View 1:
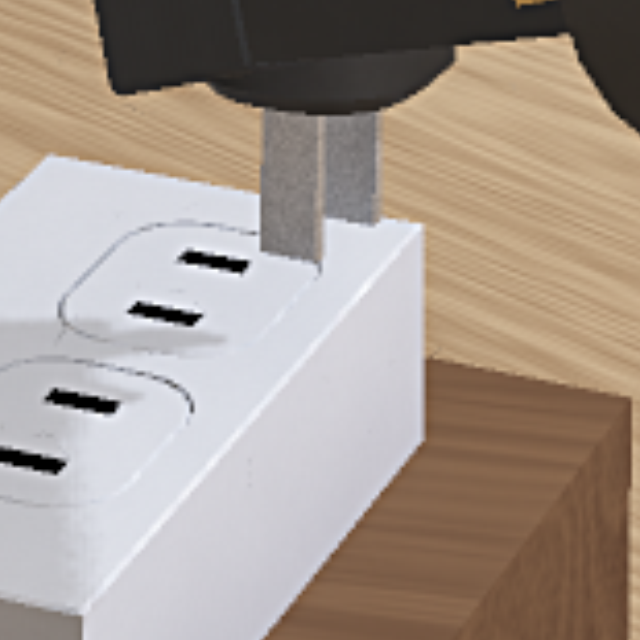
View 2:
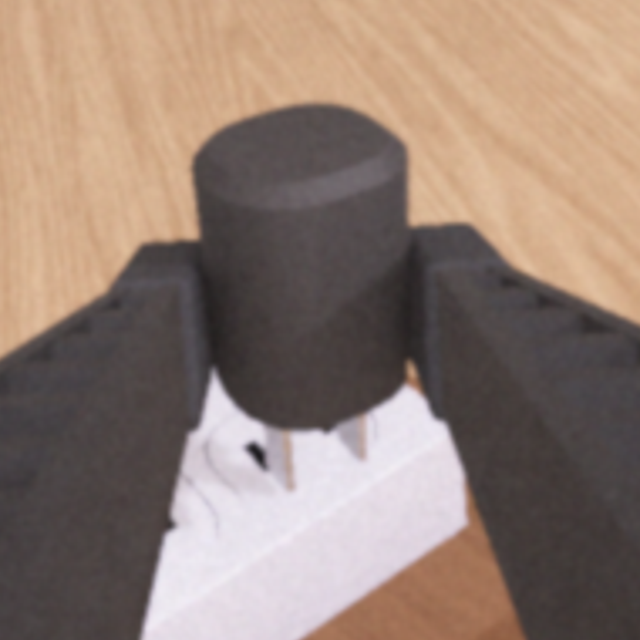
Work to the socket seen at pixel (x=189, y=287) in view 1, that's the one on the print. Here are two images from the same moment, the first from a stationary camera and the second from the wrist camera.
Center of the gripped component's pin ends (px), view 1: x=321, y=239
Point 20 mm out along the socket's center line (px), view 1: x=186, y=113
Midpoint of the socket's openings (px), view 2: x=289, y=437
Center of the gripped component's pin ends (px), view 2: x=317, y=466
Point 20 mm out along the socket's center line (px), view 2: x=272, y=353
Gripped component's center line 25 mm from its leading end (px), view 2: x=309, y=335
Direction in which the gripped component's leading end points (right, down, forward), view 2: [0.11, 0.85, 0.51]
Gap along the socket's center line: 1.11 cm
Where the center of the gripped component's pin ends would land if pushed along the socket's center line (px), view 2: x=326, y=512
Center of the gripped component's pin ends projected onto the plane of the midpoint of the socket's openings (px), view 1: x=322, y=337
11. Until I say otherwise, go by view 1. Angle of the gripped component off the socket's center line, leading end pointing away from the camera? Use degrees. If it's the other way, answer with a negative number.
-7
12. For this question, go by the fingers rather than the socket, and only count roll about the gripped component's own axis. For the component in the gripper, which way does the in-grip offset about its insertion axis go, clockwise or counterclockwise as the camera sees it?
counterclockwise
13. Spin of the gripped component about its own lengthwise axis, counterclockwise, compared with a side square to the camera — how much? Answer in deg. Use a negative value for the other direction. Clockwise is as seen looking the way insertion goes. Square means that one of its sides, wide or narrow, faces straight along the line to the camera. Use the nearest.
-28
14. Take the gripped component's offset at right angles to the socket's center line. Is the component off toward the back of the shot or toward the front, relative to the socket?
Toward the front
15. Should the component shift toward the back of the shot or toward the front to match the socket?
Toward the back
